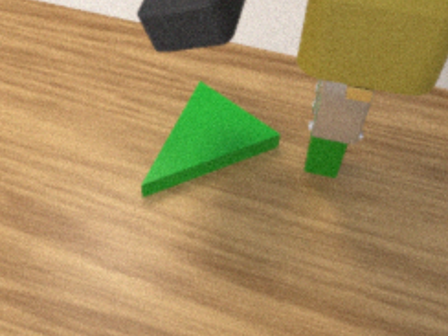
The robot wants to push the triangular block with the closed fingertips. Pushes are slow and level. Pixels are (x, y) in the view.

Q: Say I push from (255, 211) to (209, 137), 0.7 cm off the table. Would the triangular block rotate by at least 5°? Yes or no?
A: No
